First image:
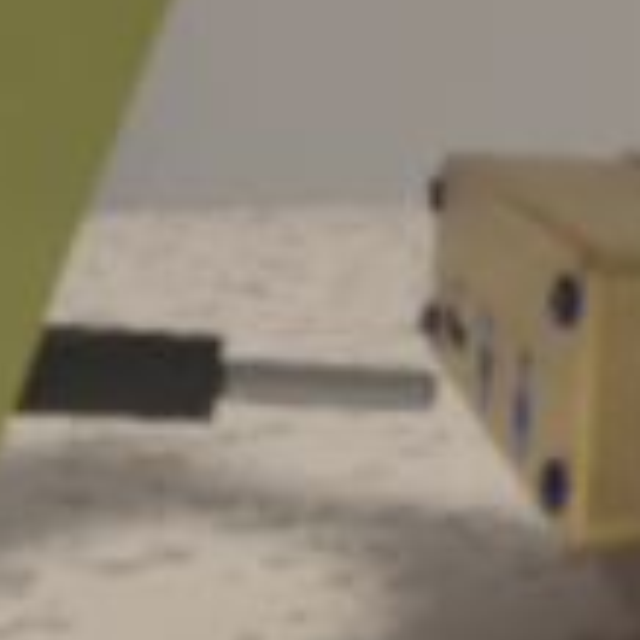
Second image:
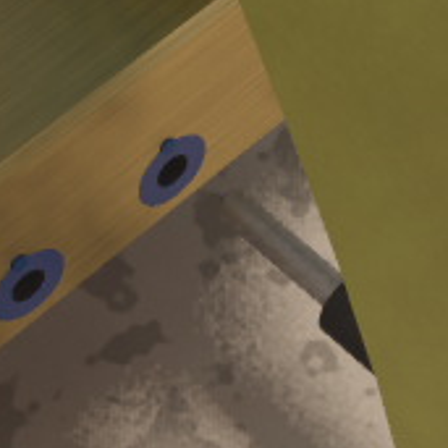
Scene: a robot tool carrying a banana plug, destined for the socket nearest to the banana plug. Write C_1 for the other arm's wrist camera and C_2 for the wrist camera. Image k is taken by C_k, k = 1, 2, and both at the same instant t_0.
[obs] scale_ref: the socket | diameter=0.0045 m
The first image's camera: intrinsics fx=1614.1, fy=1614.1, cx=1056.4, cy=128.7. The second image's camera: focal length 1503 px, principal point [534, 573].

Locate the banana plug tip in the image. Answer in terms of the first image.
[435, 391]
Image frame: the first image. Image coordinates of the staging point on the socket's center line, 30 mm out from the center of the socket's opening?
[164, 423]
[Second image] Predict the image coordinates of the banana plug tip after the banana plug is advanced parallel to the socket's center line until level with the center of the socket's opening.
[176, 153]
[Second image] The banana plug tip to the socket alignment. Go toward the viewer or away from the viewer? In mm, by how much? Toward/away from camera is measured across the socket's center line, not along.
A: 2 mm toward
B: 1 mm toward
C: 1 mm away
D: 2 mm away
D
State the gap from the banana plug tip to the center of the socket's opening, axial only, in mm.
8 mm
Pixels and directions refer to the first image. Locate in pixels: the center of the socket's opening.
[521, 410]
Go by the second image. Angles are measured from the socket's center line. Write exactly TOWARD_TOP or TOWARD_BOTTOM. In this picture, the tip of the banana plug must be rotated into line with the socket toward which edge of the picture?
TOWARD_TOP
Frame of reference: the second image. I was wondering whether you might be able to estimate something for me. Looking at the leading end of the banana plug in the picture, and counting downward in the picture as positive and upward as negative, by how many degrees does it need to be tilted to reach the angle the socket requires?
-2°
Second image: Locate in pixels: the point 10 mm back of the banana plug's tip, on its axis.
[292, 256]
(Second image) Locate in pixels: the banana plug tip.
[228, 201]
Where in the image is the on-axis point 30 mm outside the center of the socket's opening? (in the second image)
[365, 348]
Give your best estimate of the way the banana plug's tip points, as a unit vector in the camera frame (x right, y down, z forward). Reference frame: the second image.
[-0.73, -0.65, 0.22]
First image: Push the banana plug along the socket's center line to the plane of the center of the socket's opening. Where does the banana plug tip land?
[525, 388]
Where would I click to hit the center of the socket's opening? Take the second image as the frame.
[172, 170]
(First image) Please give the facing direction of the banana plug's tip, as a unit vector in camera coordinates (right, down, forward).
[0.87, 0.14, 0.48]
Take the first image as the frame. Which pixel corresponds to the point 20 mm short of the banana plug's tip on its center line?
[192, 377]
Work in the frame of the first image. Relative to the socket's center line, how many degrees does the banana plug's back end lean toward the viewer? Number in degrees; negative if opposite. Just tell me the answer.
1
